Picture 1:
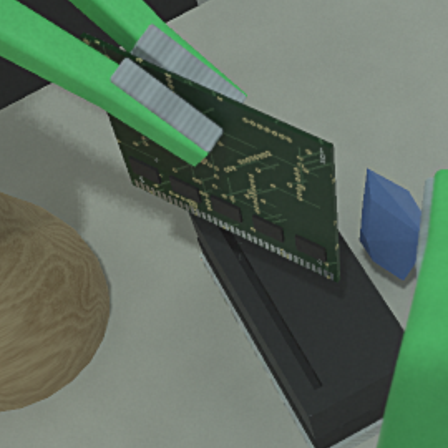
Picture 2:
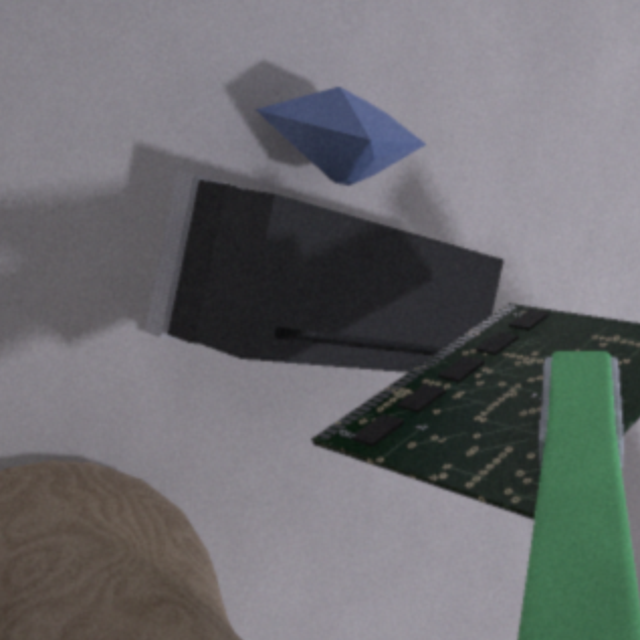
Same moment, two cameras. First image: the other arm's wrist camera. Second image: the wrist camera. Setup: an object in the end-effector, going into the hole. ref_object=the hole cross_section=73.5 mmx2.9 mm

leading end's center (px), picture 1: [234, 231]
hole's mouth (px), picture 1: [264, 296]
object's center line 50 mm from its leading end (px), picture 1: [210, 121]
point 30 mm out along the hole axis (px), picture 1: [249, 247]
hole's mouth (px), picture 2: [385, 345]
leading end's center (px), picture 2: [422, 365]
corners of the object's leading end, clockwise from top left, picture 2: [315, 435], [505, 305], [506, 310], [317, 441]
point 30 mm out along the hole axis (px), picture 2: [465, 369]
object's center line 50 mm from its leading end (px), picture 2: [591, 403]
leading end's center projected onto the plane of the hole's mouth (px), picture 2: [355, 344]
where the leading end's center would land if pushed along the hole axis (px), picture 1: [247, 272]
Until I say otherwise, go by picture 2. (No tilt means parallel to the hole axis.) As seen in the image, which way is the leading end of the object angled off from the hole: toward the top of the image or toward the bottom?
bottom
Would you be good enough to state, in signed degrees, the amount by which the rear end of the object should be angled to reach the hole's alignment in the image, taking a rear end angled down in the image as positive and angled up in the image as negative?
+3°
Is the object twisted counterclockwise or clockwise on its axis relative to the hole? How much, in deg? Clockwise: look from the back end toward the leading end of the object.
counterclockwise, 32 degrees
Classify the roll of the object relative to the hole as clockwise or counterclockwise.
counterclockwise
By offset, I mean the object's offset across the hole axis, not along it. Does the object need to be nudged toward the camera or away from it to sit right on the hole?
Away from it
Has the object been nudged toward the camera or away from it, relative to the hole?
Toward it
